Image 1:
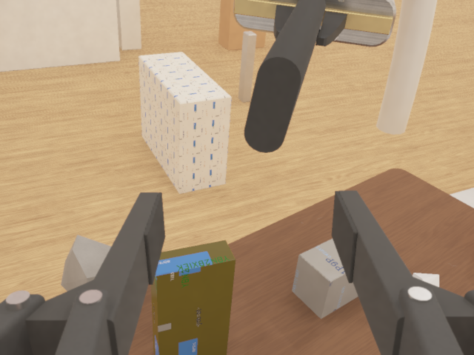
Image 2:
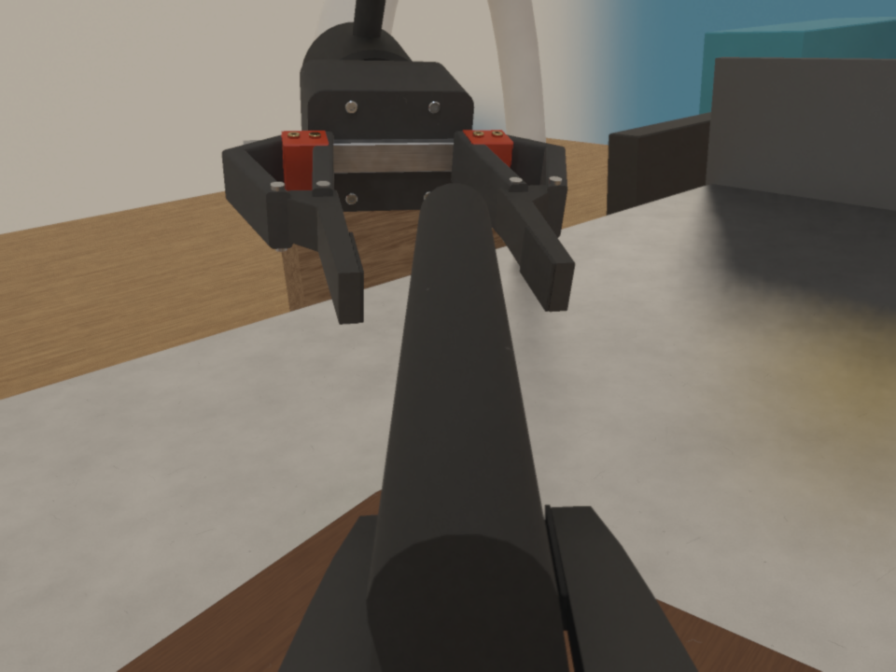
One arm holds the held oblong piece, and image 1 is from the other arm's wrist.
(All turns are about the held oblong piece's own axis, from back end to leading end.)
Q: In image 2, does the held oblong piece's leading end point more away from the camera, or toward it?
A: away
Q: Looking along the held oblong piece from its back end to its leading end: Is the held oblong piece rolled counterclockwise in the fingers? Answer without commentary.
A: yes
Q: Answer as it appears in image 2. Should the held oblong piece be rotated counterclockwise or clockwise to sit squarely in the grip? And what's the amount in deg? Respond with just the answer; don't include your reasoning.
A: 7 degrees clockwise
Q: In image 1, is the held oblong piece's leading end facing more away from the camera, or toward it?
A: toward
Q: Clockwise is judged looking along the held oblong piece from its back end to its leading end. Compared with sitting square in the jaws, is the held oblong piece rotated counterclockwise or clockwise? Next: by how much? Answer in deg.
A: 7 degrees counterclockwise
